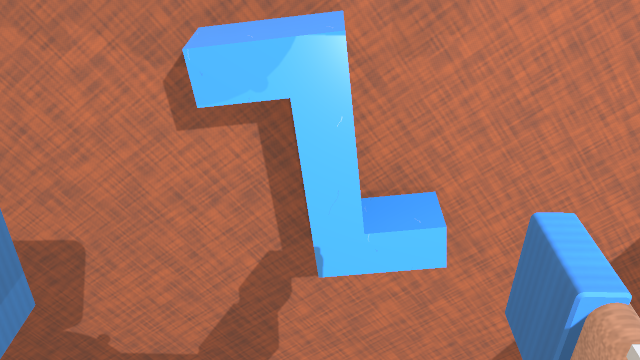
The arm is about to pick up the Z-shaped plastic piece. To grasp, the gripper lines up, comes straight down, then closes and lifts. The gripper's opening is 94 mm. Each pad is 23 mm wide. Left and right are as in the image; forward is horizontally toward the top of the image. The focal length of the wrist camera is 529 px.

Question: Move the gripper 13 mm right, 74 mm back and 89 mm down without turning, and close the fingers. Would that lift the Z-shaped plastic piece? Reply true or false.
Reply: true

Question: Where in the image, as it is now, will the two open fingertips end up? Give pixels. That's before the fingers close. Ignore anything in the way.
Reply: (215, 257) and (447, 261)

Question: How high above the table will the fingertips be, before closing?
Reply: 11 mm

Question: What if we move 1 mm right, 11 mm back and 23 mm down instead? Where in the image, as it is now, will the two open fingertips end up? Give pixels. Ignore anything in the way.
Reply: (83, 229) and (480, 237)

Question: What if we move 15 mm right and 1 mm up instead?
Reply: (98, 261) and (600, 271)

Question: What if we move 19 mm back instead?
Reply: (47, 328) and (498, 336)

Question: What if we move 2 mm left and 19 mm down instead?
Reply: (53, 202) and (481, 209)

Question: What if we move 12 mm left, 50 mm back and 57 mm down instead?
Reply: (112, 263) and (396, 269)

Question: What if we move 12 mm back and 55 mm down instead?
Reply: (126, 166) and (450, 172)
